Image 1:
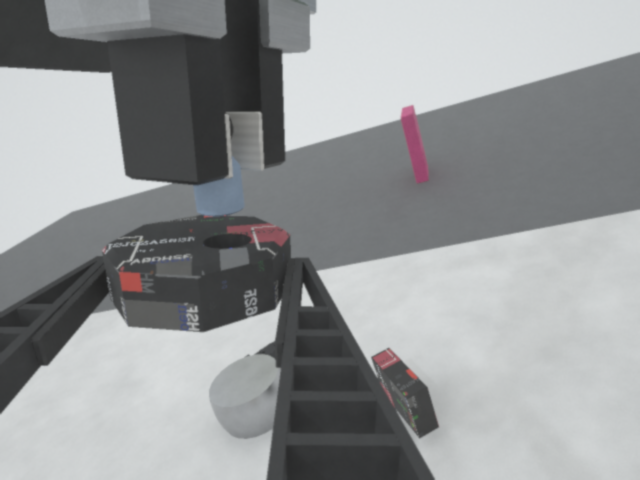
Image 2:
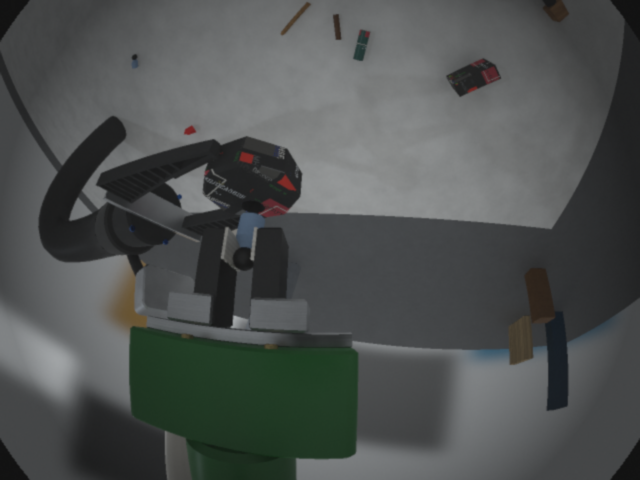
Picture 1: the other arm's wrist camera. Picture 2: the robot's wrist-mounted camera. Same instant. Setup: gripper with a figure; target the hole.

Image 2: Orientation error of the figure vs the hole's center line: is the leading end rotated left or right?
right

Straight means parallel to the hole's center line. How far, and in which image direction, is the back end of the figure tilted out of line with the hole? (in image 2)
3° to the left

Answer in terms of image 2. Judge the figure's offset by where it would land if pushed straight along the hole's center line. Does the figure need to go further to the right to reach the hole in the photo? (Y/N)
N

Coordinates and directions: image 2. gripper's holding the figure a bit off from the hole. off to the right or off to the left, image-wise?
to the right

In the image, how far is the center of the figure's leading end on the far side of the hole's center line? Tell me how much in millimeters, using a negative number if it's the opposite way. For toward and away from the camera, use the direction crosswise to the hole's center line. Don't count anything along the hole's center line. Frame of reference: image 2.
-3

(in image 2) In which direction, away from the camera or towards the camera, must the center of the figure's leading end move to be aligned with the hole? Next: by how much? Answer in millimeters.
3 mm away
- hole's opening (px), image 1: (227, 240)
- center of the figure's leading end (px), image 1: (221, 209)
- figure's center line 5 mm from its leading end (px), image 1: (218, 191)
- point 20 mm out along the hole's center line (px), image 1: (221, 165)
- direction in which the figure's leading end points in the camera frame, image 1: [0.05, 0.93, 0.36]
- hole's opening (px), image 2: (253, 207)
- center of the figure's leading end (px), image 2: (253, 217)
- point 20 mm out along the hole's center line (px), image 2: (247, 243)
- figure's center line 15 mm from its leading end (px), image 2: (247, 246)
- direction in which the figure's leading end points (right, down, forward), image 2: [0.09, -0.92, 0.37]
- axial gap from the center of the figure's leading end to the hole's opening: 8 mm
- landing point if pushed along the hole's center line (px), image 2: (255, 204)
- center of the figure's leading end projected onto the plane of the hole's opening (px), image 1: (223, 237)

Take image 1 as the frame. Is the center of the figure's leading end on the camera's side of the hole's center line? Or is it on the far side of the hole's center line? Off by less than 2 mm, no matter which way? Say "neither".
far side

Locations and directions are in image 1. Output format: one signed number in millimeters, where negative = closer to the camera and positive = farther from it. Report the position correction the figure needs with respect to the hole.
-3

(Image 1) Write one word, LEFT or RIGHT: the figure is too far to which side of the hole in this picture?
LEFT
